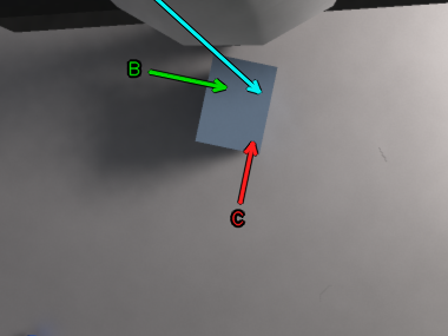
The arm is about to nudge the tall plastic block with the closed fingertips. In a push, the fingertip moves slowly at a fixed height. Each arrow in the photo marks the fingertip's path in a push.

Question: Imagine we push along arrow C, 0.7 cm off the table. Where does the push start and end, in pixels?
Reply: From [240, 202] to [252, 143]

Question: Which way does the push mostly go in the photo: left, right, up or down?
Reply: up

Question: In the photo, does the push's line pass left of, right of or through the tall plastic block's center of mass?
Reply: Right of it

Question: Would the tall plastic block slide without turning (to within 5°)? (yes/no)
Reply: no
